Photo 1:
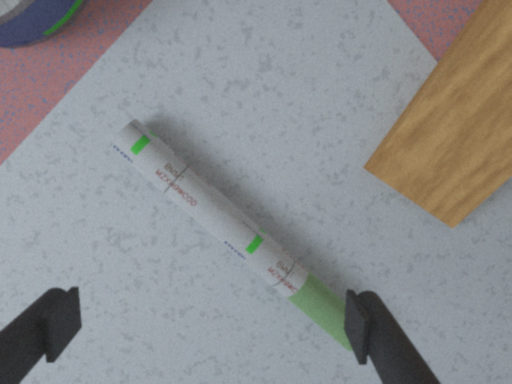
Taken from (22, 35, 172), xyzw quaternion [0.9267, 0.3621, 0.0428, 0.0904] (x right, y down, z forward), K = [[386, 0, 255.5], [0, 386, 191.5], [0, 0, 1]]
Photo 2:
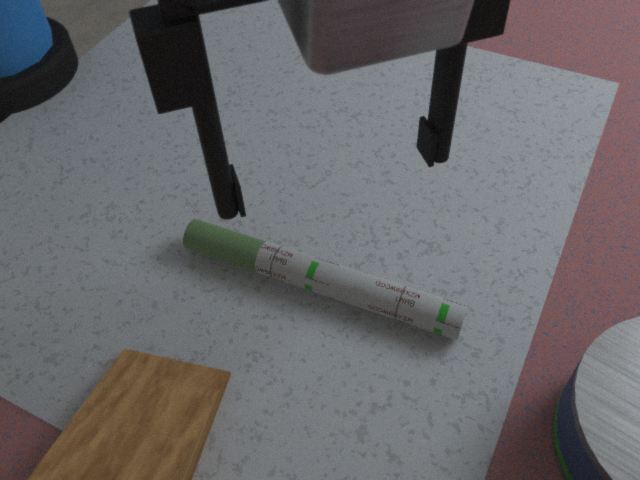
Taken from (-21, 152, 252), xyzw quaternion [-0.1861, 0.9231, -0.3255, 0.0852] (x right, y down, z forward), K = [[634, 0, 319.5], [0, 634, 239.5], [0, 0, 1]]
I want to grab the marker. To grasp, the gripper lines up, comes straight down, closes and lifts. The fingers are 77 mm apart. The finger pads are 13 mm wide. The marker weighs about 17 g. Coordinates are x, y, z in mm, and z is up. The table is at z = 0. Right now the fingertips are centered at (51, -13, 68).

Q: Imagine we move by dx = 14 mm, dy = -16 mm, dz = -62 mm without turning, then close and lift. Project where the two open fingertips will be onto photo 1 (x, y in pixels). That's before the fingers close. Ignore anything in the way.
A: (141, 282) and (309, 283)

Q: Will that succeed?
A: No.

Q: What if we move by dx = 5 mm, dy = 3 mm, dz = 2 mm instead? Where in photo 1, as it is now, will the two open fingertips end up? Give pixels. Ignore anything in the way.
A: (98, 314) and (366, 316)
